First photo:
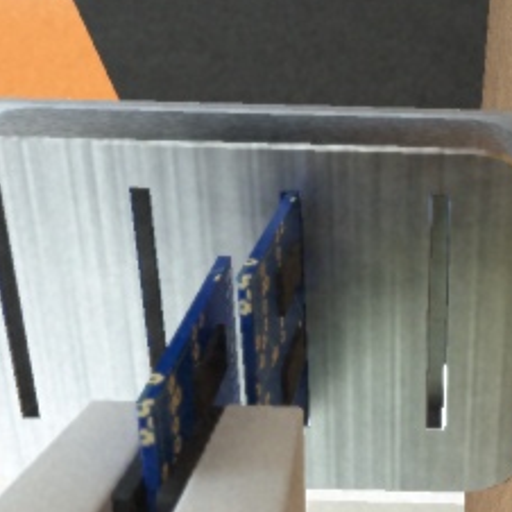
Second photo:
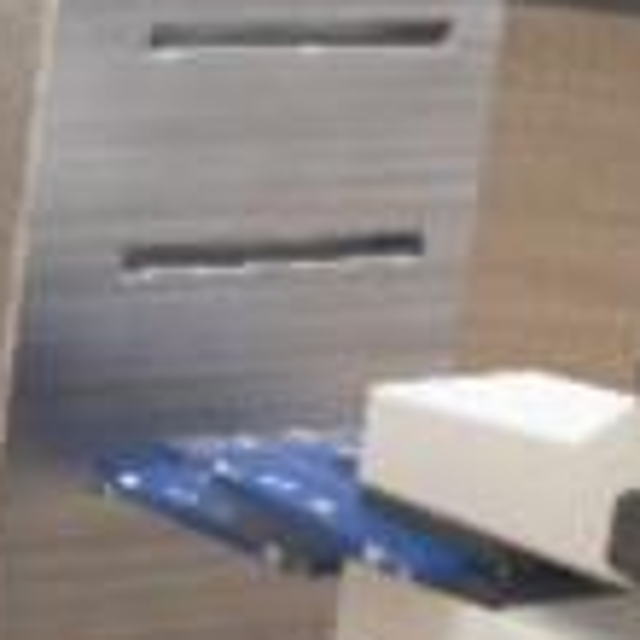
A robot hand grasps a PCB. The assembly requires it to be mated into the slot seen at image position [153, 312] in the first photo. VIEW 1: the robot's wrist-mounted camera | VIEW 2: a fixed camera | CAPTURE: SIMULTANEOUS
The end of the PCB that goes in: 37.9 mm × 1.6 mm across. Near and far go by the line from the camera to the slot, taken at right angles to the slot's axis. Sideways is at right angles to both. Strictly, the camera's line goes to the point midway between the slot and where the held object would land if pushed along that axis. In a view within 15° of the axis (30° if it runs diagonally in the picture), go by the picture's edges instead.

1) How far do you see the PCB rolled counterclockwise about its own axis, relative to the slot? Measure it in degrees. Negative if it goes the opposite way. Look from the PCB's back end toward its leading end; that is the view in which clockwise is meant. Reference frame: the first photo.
-1

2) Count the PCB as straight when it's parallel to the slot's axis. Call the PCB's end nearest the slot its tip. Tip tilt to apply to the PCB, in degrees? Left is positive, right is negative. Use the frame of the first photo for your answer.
-2°

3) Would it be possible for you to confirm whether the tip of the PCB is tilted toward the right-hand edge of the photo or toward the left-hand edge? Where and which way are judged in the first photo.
It is tilted toward the left-hand edge.

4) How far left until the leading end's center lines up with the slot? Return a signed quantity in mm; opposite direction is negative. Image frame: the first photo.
14.8

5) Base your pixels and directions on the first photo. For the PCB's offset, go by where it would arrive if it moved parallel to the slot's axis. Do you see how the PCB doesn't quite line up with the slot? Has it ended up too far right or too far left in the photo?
It's ended up too far right.
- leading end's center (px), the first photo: [233, 379]
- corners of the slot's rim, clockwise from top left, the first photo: [131, 189], [148, 189], [174, 422], [158, 421]
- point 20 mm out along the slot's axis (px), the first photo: [104, 377]
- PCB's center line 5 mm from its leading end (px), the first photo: [226, 399]
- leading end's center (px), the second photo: [310, 437]
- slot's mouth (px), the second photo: [277, 252]
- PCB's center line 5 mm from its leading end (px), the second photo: [344, 453]
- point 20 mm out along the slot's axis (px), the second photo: [415, 304]
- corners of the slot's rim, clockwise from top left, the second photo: [125, 248], [425, 232], [422, 256], [121, 274]
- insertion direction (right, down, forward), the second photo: [-0.61, -0.22, 0.76]
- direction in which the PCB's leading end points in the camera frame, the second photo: [-0.59, -0.25, 0.77]
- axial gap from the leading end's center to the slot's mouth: 12.6 mm
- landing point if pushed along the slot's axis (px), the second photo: [225, 402]
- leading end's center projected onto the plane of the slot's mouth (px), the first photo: [253, 338]
